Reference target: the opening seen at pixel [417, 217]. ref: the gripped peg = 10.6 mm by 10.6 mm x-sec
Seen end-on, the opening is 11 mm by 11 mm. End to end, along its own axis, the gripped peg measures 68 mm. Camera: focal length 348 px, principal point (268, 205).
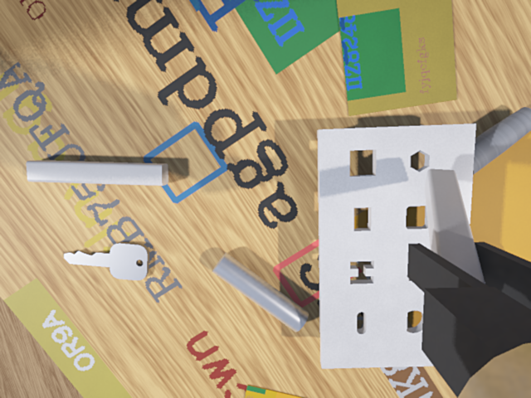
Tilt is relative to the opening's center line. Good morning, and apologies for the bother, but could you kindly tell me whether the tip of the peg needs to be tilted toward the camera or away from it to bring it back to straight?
Toward

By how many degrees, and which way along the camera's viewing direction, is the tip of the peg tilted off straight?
10° away from the camera

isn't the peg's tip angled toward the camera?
no

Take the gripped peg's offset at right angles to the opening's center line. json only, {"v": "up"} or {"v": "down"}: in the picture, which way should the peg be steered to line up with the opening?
{"v": "down"}

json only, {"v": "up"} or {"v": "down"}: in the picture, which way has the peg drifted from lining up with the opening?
{"v": "up"}

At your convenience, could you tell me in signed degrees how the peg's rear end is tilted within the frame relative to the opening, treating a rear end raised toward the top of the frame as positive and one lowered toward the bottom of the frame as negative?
-28°

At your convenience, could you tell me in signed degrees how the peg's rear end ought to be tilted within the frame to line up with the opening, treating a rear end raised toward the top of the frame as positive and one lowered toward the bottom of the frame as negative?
+28°
